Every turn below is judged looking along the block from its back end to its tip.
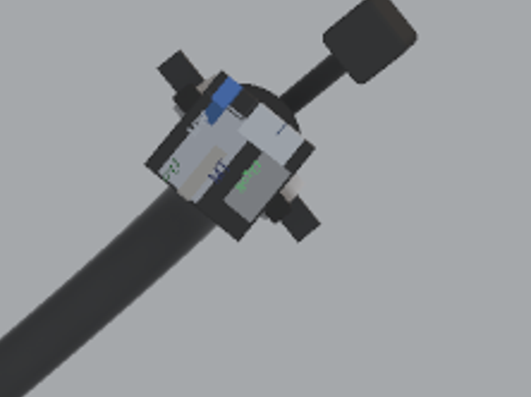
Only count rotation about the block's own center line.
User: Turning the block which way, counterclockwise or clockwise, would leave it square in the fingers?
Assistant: Counterclockwise
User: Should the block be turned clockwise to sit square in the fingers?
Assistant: No
